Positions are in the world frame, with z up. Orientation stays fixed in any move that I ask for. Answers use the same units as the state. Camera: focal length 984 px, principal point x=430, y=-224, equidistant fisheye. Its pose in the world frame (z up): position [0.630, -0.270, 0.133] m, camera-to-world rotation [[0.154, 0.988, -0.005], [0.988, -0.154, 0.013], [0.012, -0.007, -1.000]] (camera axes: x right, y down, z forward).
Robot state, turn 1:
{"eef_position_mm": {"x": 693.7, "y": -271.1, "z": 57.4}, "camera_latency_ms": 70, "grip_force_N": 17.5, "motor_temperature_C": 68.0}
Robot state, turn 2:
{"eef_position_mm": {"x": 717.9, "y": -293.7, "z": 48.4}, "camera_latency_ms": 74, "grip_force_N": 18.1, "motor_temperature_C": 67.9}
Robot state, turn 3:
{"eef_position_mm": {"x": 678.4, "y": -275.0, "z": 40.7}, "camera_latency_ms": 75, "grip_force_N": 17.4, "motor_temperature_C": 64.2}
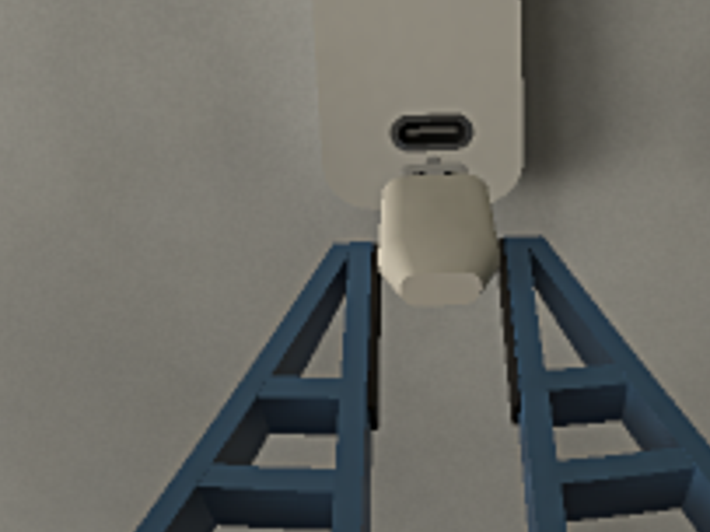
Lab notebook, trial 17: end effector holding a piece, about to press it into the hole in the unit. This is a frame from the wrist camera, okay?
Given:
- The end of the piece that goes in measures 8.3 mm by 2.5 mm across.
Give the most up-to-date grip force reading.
17.4 N
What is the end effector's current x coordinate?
678.4 mm
